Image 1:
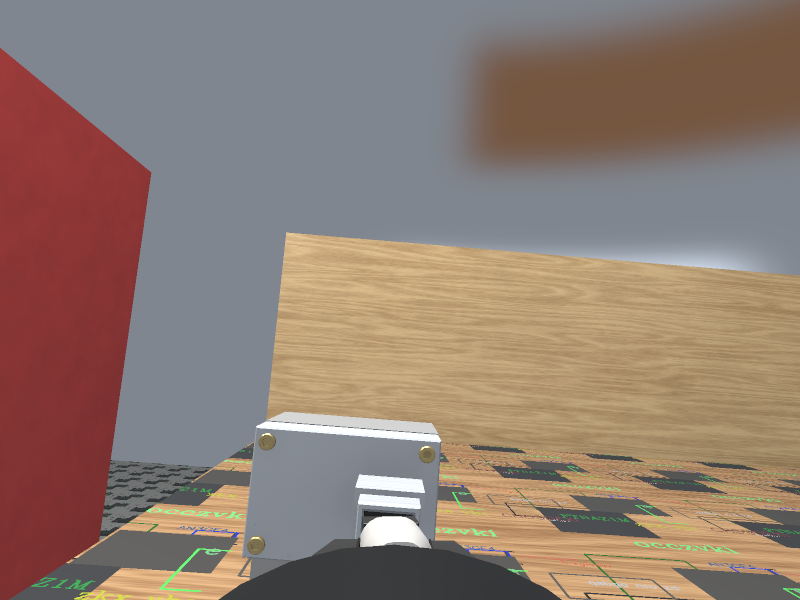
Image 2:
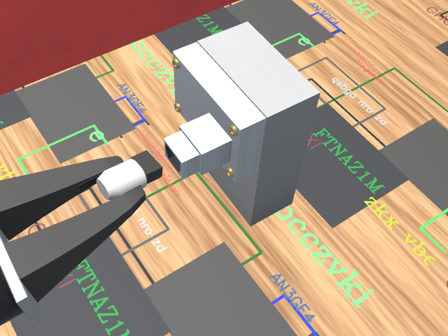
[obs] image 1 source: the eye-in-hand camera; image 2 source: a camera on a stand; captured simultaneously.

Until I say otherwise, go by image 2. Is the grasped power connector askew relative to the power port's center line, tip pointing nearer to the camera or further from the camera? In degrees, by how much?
further, 9°

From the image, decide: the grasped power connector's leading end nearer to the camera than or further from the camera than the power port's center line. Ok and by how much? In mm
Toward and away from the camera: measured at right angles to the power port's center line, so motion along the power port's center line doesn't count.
nearer, 2.1 mm

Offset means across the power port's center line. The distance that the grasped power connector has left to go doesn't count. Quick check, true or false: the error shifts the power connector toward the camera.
True

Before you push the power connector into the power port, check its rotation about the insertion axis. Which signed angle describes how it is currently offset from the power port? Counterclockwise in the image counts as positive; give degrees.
+4°

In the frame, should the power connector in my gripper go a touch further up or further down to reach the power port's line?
down
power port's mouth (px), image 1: (387, 530)
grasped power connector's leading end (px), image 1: (388, 535)
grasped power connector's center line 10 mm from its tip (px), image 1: (390, 542)
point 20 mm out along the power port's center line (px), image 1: (386, 553)
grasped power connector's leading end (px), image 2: (154, 165)
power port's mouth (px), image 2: (173, 159)
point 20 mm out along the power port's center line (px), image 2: (142, 173)
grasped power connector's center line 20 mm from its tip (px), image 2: (124, 179)
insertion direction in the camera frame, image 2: [0.84, -0.41, 0.36]
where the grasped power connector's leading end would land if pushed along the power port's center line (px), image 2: (173, 156)
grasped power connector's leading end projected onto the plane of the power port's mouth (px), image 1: (388, 522)
